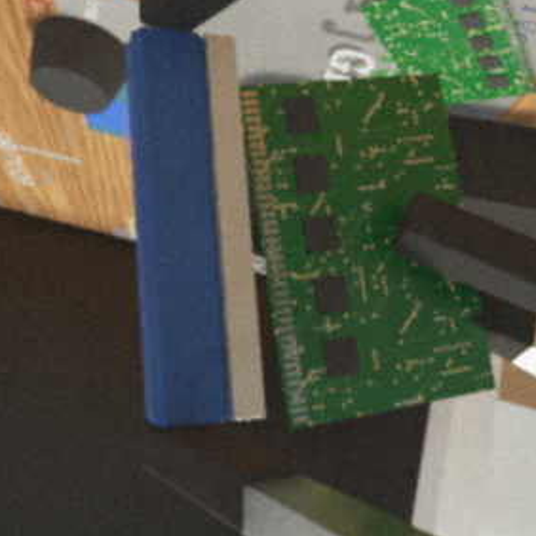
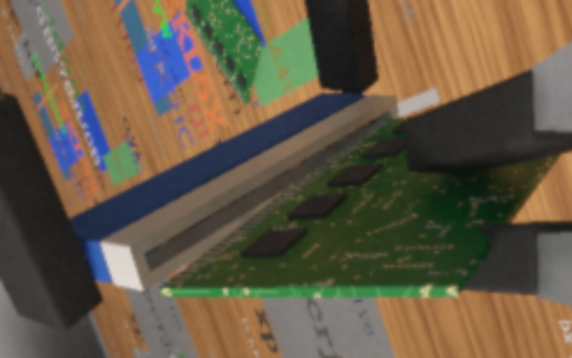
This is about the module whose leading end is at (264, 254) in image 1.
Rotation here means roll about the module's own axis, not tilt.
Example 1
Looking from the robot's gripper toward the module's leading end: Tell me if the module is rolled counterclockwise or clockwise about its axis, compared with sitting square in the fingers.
Counterclockwise
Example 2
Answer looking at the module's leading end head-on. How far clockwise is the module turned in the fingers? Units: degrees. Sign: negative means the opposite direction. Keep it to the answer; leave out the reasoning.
27
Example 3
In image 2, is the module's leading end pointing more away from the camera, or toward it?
Away
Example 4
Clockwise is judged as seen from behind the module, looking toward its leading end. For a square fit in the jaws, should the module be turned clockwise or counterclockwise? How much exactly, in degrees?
Clockwise, 27°
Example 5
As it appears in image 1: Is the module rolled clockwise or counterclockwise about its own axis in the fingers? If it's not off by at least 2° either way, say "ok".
Clockwise
